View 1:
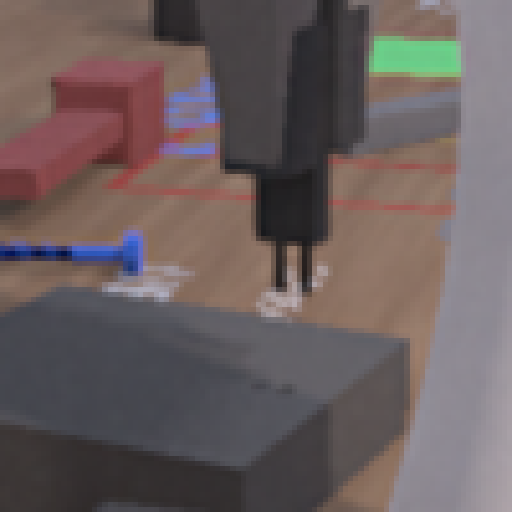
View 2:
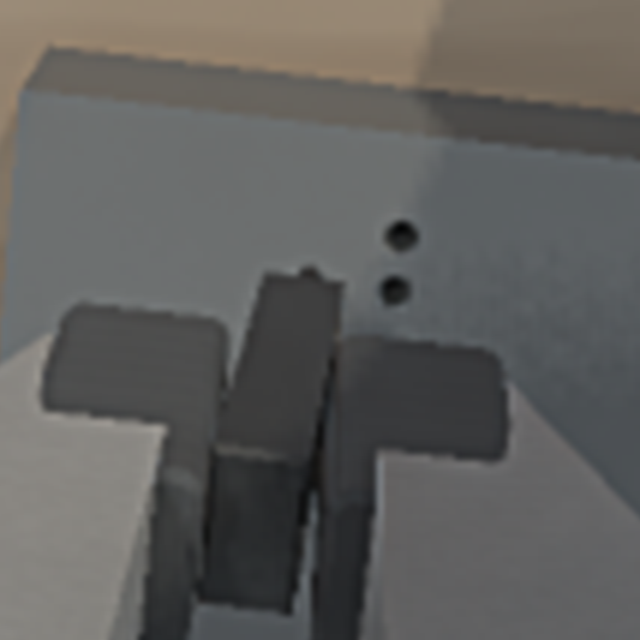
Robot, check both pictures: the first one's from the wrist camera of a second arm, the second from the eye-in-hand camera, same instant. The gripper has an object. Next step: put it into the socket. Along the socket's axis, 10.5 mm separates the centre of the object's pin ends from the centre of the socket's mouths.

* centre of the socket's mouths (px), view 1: [272, 386]
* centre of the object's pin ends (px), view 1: [292, 292]
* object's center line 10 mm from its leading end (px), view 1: [292, 211]
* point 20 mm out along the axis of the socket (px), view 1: [272, 227]
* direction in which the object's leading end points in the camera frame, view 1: [0.00, 0.94, 0.34]
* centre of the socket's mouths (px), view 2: [398, 265]
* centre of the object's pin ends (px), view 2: [306, 305]
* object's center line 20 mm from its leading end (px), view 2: [275, 435]
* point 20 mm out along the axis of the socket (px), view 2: [397, 373]
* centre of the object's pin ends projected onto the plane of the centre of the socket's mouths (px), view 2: [312, 252]
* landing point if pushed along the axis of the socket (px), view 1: [292, 373]
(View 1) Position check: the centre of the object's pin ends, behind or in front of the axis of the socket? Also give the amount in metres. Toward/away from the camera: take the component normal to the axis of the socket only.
0.005 m behind
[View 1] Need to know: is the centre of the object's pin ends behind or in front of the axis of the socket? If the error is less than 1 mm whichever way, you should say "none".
behind
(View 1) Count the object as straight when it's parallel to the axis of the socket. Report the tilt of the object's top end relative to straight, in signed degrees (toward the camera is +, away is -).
-3°
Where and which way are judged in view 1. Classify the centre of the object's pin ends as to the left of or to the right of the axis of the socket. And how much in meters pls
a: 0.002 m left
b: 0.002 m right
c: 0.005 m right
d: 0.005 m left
b
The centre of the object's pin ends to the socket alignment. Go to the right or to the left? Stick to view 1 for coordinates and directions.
left
